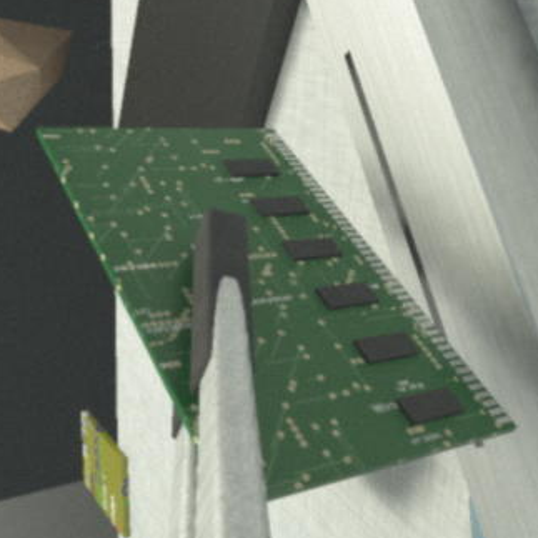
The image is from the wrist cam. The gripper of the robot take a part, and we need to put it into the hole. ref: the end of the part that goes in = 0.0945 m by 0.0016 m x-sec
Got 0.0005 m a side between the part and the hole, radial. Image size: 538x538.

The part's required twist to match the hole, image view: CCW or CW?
CW
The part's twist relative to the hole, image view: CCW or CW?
CCW
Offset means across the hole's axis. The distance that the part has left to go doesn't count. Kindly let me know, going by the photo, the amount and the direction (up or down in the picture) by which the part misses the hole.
Down, 3.4 mm
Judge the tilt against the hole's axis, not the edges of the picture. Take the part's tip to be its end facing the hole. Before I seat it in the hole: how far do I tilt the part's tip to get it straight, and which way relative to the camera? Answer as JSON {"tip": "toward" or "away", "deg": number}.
{"tip": "toward", "deg": 5}
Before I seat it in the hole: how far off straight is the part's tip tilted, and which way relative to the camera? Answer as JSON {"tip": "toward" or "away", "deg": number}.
{"tip": "away", "deg": 5}
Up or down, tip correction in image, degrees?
Up 2°
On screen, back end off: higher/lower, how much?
Higher, 2°
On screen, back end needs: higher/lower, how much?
Lower, 2°
